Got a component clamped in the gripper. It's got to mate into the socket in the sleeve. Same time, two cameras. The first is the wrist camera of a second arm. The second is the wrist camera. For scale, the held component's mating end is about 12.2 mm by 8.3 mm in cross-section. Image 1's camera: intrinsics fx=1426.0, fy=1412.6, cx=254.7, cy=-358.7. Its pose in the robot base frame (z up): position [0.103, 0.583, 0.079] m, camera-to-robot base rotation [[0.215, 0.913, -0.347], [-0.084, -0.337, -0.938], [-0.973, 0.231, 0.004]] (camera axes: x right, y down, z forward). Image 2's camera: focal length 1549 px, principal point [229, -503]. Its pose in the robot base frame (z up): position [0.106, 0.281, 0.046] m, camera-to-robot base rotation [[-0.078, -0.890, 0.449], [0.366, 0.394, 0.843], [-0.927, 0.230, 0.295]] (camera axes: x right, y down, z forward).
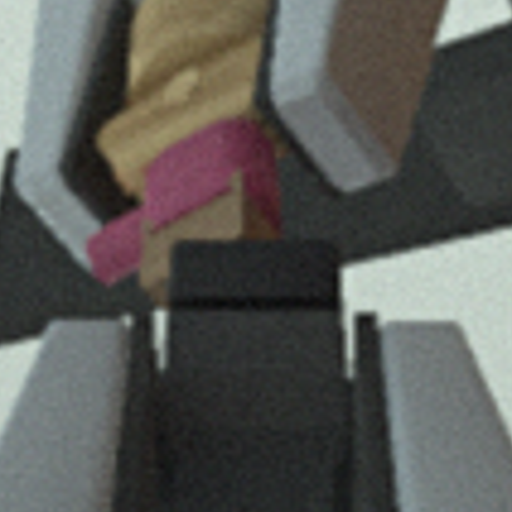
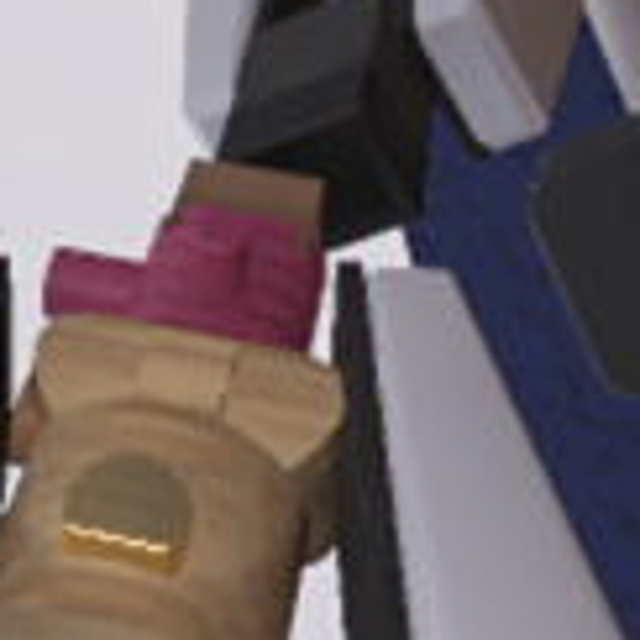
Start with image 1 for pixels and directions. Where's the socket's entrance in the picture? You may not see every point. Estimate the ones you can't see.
[255, 288]
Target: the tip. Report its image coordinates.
[213, 287]
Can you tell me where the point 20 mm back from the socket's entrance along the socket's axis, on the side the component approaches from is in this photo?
[255, 157]
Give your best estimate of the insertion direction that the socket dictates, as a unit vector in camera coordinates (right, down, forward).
[0.00, 0.30, -0.95]
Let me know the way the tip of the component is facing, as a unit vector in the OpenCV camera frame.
[0.04, 0.30, -0.95]
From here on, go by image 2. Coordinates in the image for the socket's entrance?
[316, 193]
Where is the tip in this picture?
[255, 206]
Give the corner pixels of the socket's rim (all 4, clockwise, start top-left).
[235, 177], [353, 131], [398, 209], [280, 253]
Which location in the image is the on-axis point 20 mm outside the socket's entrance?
[284, 355]
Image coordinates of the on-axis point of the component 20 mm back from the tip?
[204, 376]
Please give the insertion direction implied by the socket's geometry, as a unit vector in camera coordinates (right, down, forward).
[0.18, -0.21, 0.96]
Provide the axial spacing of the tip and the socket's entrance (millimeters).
3
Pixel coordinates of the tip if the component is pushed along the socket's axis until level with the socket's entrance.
[261, 183]
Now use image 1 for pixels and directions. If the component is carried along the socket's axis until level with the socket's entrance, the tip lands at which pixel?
[212, 311]
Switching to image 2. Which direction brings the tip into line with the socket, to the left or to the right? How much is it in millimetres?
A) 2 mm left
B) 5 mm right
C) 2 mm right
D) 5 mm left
B
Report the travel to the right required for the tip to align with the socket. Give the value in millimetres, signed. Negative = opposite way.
5
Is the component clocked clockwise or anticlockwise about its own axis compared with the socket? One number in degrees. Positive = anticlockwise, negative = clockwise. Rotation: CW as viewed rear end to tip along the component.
-32
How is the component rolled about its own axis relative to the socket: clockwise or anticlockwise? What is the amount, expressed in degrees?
32 degrees clockwise
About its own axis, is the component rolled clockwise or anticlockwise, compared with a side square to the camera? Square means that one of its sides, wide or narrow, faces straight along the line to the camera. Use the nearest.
Anticlockwise
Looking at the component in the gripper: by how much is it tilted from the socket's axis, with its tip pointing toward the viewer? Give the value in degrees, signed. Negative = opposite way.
1
